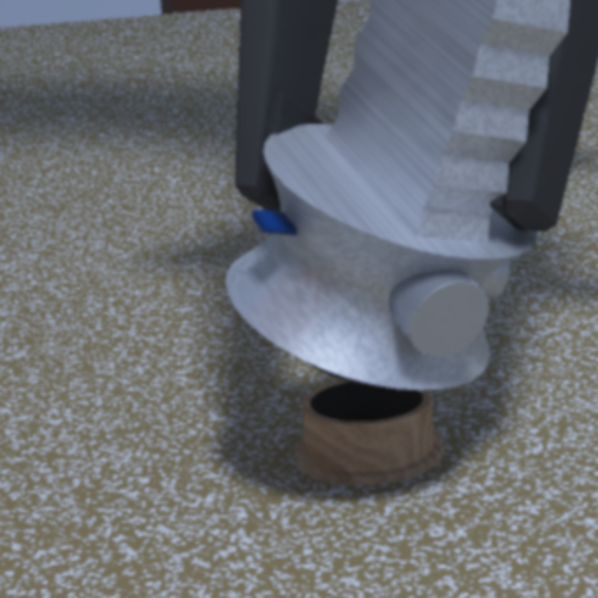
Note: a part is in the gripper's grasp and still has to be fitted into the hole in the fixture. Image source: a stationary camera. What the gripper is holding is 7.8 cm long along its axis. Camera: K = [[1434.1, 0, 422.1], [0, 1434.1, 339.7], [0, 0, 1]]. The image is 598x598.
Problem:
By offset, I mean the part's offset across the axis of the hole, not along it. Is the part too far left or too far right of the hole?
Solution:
left
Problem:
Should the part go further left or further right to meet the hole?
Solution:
right
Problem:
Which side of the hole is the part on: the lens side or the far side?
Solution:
the lens side
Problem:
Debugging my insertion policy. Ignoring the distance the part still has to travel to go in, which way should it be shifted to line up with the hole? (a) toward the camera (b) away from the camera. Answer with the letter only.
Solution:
b
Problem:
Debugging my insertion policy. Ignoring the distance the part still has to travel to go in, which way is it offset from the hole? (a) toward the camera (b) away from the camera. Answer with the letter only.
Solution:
a
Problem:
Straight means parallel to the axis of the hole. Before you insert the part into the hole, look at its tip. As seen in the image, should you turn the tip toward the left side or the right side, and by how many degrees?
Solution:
The right side, 19.8 degrees
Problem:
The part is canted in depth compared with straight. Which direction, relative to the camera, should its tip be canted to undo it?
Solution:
Toward the camera
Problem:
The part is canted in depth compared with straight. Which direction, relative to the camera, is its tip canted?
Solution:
Away from the camera
